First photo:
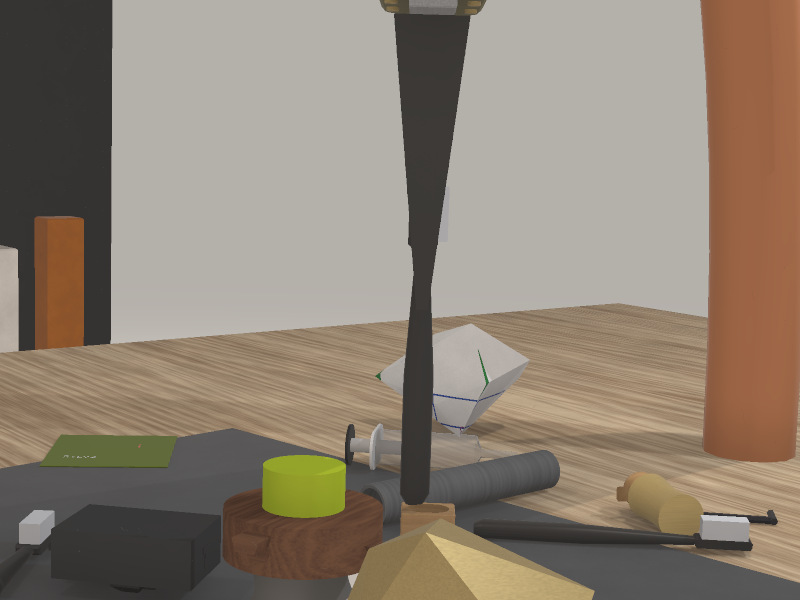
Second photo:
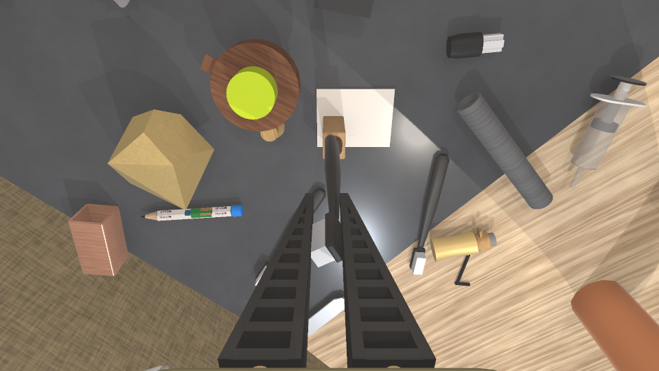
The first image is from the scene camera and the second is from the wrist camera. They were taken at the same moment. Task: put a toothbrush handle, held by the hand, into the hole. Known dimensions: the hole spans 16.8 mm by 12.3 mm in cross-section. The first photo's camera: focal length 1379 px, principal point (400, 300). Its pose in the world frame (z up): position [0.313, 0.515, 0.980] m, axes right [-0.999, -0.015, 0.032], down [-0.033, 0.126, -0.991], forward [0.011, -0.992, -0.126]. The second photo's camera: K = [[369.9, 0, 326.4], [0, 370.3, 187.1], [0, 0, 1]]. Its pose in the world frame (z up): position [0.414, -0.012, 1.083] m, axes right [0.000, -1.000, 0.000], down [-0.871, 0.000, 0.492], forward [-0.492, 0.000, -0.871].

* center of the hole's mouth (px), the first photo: (428, 508)
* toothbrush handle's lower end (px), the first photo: (414, 503)
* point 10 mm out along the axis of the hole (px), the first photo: (428, 483)
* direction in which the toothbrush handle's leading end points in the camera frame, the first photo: [-0.03, 0.99, 0.13]
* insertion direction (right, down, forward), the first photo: [-0.03, 0.99, 0.13]
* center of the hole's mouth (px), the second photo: (334, 146)
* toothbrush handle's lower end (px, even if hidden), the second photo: (331, 140)
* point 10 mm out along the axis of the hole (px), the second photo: (334, 151)
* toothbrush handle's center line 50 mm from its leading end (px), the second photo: (332, 171)
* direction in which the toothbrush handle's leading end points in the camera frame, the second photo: [0.00, -0.49, 0.87]
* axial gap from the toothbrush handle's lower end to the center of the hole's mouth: 2 mm
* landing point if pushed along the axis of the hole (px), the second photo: (331, 139)
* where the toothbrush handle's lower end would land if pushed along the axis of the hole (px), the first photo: (414, 509)

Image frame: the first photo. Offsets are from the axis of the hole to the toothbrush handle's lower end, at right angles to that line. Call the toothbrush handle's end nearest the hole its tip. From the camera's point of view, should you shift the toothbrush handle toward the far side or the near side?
The far side

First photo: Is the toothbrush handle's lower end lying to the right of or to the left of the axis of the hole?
left

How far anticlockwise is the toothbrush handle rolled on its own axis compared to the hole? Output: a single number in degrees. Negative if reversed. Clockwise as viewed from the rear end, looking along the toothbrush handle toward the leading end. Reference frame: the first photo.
29

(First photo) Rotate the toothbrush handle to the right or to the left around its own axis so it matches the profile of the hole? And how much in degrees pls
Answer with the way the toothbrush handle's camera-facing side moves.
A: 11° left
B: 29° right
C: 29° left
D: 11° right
C

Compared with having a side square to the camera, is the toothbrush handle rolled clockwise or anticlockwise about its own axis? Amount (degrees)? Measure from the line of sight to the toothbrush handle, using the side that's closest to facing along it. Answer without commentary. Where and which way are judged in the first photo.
anticlockwise, 29°

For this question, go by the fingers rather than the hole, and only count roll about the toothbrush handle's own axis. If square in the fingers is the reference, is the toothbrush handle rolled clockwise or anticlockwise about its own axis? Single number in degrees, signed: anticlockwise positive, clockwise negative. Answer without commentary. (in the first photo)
29
